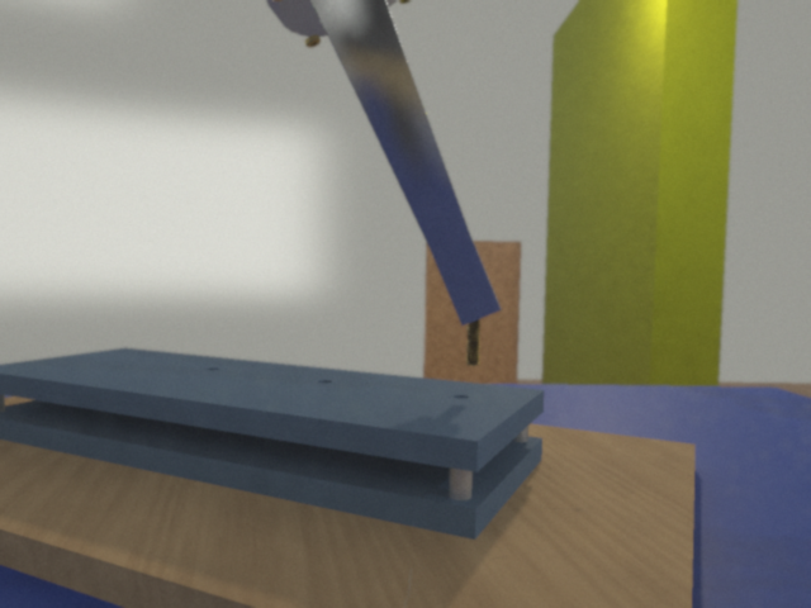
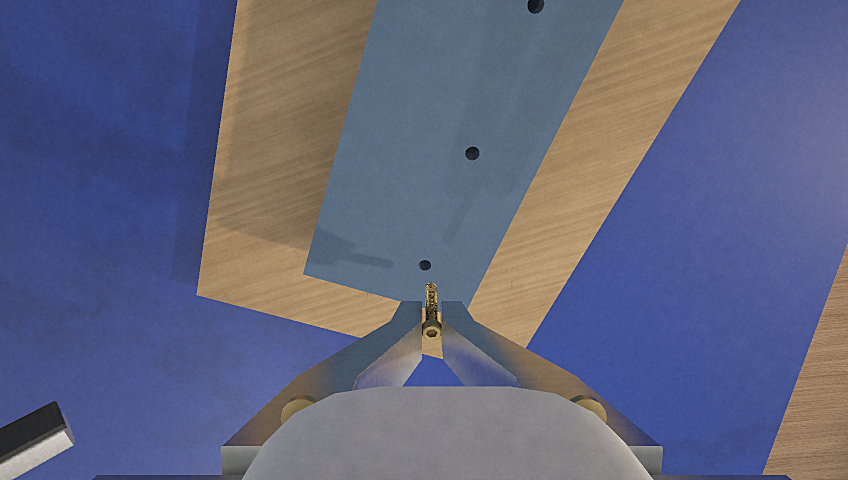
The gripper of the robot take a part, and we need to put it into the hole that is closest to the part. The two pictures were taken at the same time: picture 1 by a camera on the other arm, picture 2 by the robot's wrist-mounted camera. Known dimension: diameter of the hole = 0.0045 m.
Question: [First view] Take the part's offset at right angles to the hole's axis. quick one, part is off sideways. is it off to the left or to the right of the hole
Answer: to the right
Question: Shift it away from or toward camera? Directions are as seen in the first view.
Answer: Toward
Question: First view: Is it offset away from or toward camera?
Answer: Away
